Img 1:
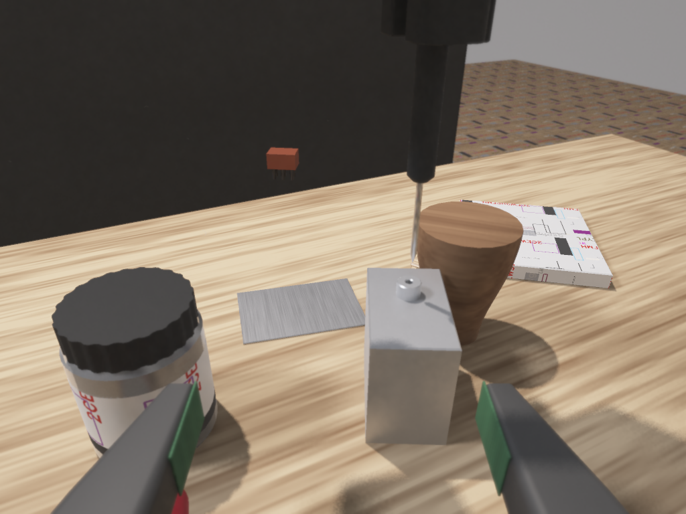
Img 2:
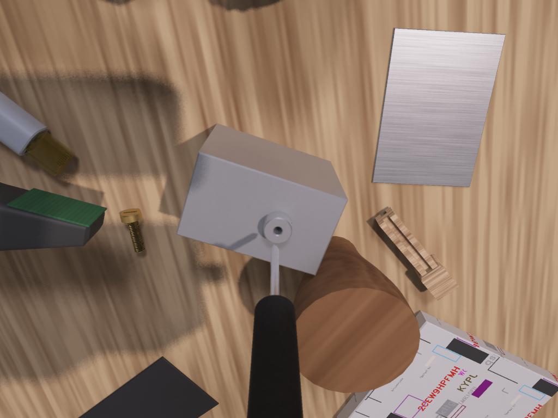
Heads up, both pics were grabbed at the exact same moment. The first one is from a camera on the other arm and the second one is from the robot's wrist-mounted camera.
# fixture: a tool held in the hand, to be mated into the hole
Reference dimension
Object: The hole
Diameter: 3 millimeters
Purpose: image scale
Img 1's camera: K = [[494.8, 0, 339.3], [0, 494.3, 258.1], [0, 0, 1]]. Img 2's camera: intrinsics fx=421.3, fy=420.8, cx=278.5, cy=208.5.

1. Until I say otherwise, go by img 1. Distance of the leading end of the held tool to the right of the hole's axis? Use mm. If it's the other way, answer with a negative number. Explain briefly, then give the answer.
Tip at (412, 262), hole at (409, 281)
Gap along the axis ≈ 9.7 mm
Pushed straight in, it lands at (410, 282)
Its miss has a component of 1.5 px to the right
Scale that way ≈ 2.53 px/mm
Offset = 1.5 / 2.53 = 0.6 mm
Answer: 0.6
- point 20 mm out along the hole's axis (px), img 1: (413, 237)
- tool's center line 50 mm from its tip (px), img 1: (424, 135)
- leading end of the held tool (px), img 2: (274, 244)
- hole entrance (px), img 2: (277, 231)
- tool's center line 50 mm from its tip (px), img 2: (274, 352)
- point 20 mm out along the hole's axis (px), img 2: (278, 259)
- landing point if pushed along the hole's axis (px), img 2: (274, 231)
